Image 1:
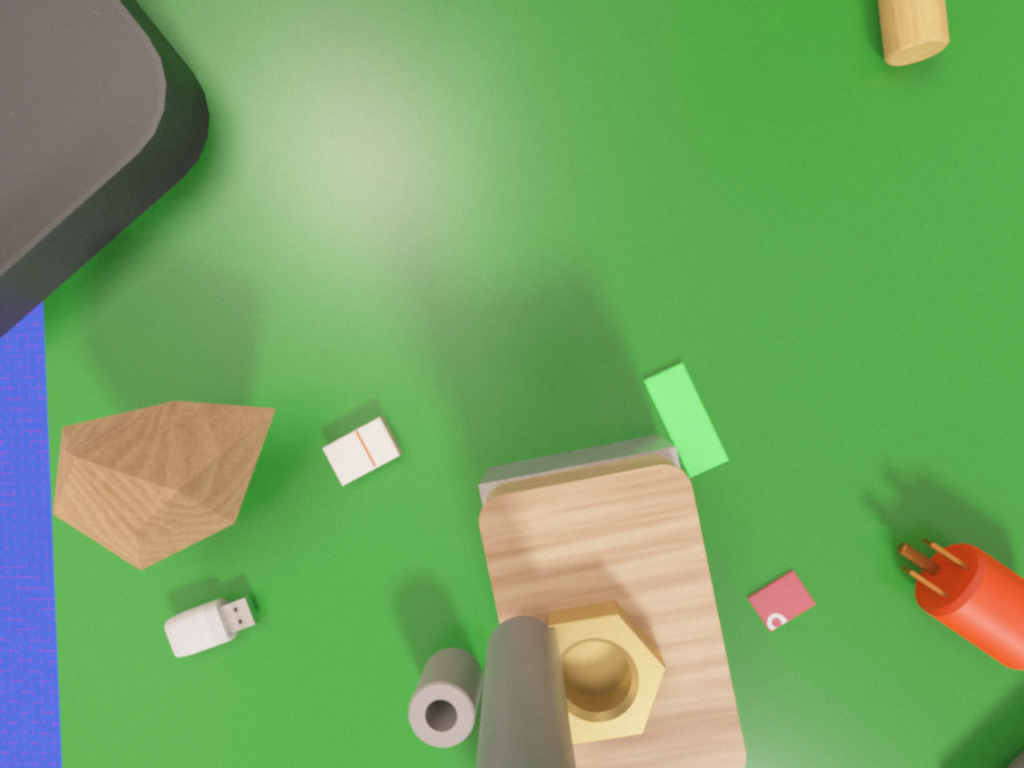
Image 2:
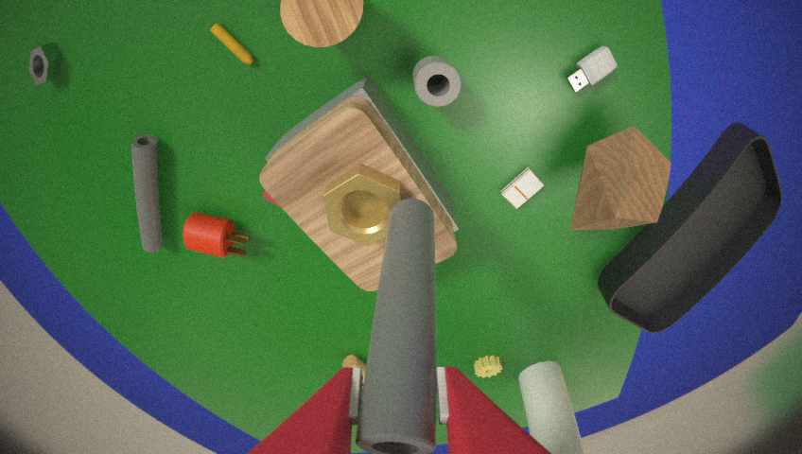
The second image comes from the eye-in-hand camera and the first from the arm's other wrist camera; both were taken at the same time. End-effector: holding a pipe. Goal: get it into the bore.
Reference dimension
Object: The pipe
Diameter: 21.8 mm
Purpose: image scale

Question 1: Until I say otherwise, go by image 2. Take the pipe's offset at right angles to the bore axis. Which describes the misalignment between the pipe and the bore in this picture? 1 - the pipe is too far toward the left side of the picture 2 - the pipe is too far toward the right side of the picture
2

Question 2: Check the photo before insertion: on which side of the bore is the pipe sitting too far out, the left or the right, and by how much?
The right, 24 mm

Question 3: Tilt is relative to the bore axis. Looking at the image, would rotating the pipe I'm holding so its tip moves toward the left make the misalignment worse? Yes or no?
No
